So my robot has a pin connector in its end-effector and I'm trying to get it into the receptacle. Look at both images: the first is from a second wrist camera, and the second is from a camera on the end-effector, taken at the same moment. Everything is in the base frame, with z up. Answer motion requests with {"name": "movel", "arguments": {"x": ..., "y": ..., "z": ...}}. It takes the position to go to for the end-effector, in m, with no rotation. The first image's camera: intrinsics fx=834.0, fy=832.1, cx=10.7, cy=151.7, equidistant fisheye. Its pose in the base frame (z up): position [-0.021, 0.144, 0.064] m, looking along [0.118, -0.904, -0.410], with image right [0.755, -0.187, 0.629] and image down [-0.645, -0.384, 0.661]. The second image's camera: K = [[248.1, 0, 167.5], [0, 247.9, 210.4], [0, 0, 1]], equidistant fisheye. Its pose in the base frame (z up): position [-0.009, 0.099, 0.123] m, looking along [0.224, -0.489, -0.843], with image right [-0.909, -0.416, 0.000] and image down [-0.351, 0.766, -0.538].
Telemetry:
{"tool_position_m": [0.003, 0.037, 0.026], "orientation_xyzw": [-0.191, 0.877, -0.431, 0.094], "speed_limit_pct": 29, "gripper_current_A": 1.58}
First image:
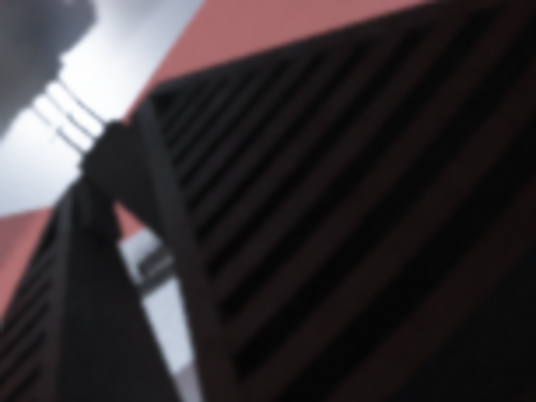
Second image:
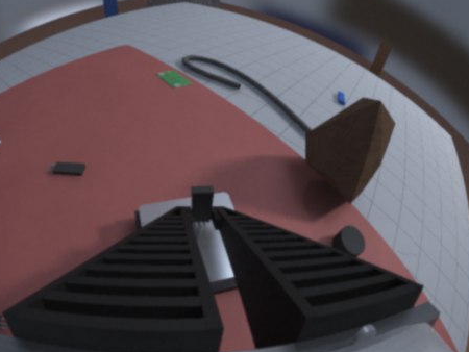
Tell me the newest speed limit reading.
29%
